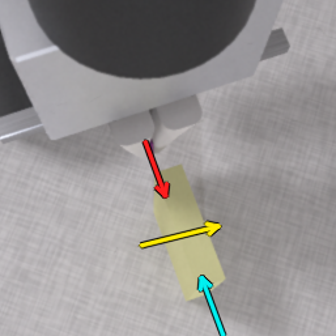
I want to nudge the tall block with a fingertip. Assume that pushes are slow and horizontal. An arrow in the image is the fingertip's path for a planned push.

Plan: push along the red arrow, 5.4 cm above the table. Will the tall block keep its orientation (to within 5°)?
Yes
